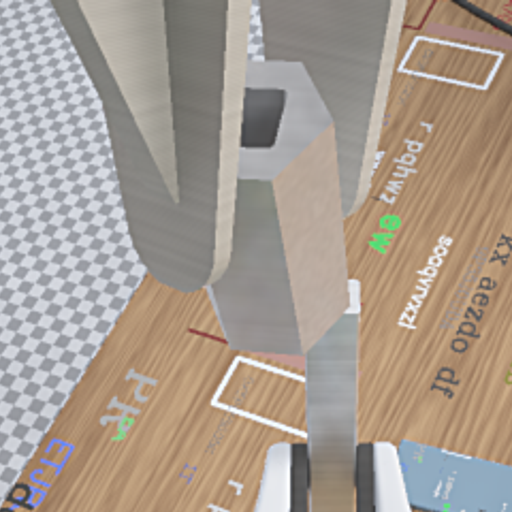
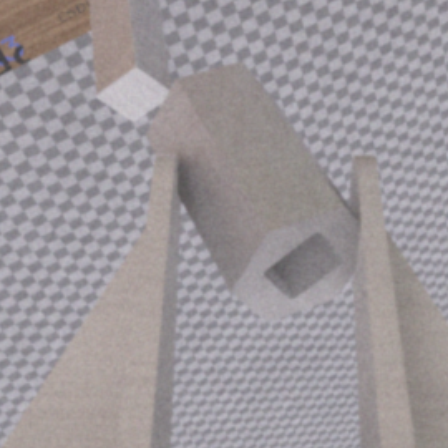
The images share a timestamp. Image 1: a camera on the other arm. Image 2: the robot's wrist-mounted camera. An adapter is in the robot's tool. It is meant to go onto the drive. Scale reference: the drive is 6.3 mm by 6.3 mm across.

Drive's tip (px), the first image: (331, 296)
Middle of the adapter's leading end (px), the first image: (278, 302)
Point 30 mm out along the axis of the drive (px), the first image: (330, 14)
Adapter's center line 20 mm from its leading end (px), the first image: (249, 156)
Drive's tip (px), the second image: (134, 95)
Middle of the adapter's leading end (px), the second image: (209, 115)
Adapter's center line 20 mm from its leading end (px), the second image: (285, 236)
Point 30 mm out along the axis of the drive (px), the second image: (159, 326)
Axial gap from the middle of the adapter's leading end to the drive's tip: 4 mm
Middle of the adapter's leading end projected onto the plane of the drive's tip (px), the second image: (206, 92)
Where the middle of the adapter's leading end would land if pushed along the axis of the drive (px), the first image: (280, 329)
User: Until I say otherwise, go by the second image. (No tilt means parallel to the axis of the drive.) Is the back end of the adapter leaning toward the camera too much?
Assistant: Yes
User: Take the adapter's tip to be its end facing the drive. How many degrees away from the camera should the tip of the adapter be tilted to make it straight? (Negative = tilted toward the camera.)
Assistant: -6°
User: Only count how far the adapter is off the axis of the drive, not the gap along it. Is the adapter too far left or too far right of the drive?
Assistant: right
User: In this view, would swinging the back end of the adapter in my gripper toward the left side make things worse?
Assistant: No
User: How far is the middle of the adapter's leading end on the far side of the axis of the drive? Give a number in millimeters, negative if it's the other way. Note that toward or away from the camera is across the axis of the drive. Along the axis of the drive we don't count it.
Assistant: 1
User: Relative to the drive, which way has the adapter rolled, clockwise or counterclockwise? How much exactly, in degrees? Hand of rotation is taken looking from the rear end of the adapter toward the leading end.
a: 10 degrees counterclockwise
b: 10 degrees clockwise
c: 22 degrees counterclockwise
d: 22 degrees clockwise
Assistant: b
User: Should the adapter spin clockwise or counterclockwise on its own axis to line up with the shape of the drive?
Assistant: Counterclockwise
